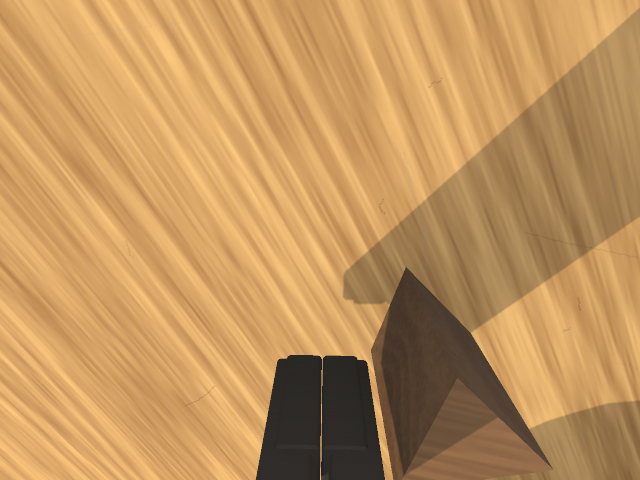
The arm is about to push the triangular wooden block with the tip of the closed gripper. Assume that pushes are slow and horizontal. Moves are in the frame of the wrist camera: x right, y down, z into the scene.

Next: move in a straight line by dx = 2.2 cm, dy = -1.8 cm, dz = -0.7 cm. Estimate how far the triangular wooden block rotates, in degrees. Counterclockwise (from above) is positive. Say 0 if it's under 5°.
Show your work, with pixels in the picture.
The push goes from (322, 373) to (408, 312).
In the picture, it goes mostly right.
The center of mass is at (435, 368). Projected to the push's height, it's at (428, 351).
The push's line passes above the center of mass.
Pushing right, above the center of mass, turns it clockwise.
Answer: -14
